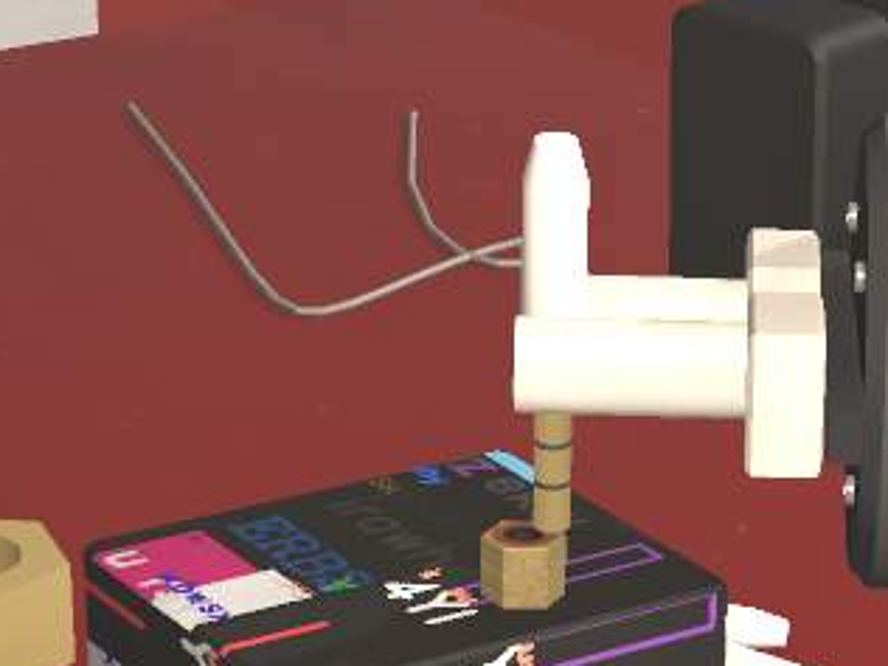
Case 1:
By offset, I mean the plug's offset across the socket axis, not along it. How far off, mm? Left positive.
-4.8 mm
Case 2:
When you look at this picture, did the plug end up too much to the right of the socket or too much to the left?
right
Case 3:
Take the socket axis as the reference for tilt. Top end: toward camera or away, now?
toward
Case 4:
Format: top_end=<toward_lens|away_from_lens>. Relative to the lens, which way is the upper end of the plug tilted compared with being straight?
top_end=toward_lens
